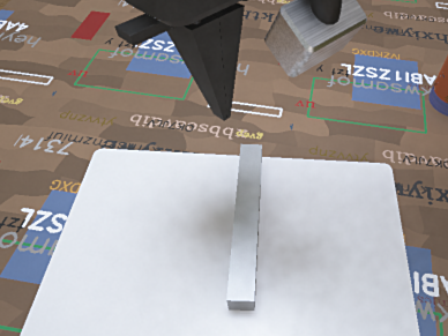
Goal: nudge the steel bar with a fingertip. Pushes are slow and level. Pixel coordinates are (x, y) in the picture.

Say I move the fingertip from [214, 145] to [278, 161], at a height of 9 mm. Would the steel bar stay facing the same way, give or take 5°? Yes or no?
No

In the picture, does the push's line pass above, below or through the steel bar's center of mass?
Above it

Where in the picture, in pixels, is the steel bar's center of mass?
[247, 218]

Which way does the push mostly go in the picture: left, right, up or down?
right
